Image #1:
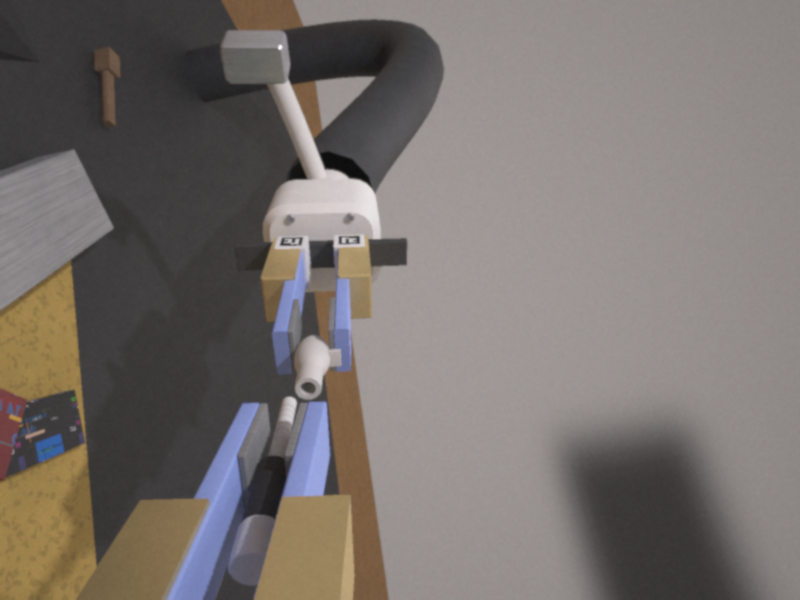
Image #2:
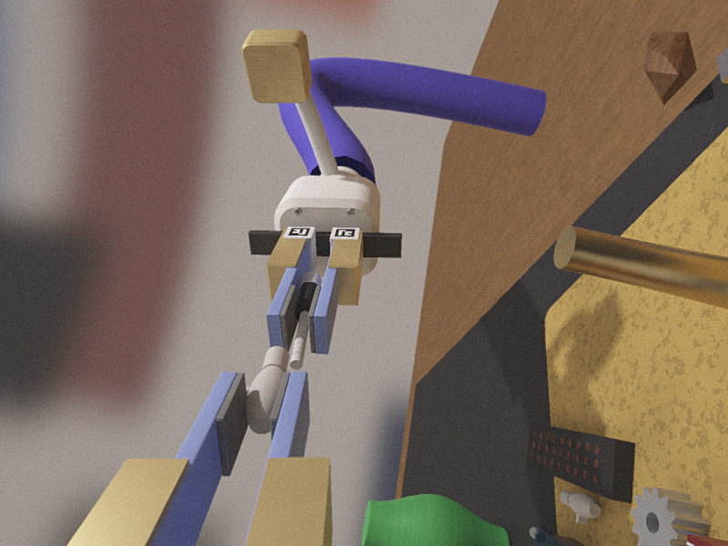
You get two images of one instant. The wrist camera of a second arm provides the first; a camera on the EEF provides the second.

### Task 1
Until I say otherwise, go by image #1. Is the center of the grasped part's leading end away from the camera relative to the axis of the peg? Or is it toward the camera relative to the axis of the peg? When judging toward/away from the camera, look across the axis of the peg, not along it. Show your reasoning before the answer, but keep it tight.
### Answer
Image #1: leading end at (308, 388), peg at (289, 403)
Image #2: leading end at (278, 355), peg at (296, 364)
Let g be the gap along the axis, d the offset away from image #1's camera, and s the offset to the right in image #1
s ≈ 5.7 mm
In image #1 it looks 6.4 mm out along the axis: 0.52 g - 0.85 d + 0.02 s = 6.4
In image #2 it looks -2.8 mm out along the axis: 0.65 g + 0.68 d + 0.34 s = -2.8
Solving: g = 0.3 mm, d = -7.2 mm
Answer: toward
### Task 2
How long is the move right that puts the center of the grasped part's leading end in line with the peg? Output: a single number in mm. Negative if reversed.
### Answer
-5.7
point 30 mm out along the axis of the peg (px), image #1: (297, 366)
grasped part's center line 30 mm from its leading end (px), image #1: (313, 353)
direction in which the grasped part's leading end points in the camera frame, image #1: [0.10, 0.34, -0.93]
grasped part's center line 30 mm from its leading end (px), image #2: (265, 406)
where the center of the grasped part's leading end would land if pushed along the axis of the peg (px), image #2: (278, 354)
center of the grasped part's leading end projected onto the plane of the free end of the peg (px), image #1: (308, 389)
